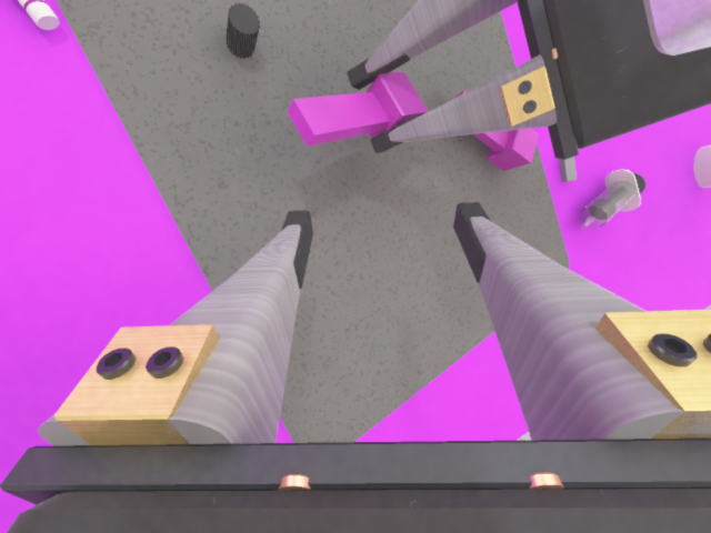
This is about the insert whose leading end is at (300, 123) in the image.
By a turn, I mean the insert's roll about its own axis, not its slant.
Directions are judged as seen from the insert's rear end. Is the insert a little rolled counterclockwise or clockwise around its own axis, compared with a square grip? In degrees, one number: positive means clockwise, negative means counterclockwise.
15
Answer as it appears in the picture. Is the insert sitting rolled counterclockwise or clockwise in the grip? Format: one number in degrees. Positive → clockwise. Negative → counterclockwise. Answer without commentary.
-15
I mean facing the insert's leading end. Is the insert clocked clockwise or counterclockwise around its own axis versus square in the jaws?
Counterclockwise
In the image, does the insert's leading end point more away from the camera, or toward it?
Toward
